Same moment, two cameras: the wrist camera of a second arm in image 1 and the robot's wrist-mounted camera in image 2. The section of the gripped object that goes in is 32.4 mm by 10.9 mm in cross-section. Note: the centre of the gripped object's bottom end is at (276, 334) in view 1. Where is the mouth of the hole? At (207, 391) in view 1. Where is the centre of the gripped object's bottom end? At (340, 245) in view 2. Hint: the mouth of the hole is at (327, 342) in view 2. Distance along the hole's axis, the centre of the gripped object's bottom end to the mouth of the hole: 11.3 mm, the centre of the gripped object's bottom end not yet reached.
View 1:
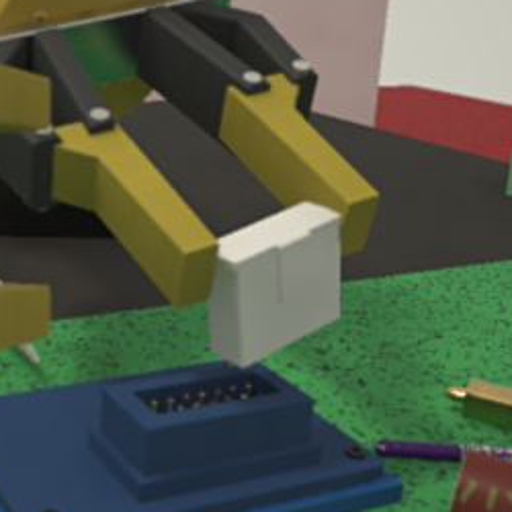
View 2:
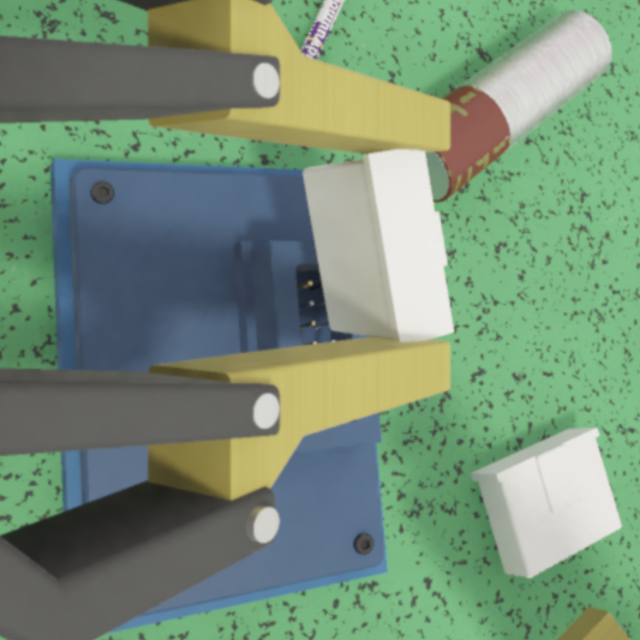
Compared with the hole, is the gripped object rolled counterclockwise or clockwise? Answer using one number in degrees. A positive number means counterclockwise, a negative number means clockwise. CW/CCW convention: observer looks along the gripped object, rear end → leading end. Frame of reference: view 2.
11

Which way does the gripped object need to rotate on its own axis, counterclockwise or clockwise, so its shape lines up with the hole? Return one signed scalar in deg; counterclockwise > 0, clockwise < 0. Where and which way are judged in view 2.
-11

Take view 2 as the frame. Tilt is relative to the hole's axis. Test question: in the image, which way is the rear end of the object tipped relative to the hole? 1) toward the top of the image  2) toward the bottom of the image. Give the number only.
2

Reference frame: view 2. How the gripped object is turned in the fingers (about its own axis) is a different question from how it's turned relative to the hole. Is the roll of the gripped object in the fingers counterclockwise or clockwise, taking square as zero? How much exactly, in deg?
counterclockwise, 11°

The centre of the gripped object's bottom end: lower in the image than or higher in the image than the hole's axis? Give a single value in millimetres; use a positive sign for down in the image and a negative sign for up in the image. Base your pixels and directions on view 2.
-18

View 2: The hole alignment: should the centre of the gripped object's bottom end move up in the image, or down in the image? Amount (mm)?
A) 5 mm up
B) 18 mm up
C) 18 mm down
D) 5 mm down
C

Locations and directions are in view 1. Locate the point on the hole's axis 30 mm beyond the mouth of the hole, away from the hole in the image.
(218, 267)

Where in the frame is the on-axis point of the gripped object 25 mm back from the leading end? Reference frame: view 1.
(272, 236)

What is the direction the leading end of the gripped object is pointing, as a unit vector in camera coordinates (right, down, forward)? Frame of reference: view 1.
[0.12, 0.92, 0.37]

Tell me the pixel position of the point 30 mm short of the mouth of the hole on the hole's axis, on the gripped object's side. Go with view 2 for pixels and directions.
(398, 326)

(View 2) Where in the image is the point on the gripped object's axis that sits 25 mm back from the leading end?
(408, 245)

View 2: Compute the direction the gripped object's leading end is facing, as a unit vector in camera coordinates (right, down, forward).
[-0.57, 0.00, 0.82]

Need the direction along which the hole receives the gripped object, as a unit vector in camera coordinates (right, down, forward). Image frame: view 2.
[-0.53, 0.18, 0.83]

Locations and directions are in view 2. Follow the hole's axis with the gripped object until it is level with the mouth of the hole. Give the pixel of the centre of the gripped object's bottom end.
(316, 255)

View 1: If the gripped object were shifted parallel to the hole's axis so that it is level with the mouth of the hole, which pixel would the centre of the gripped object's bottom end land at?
(271, 378)
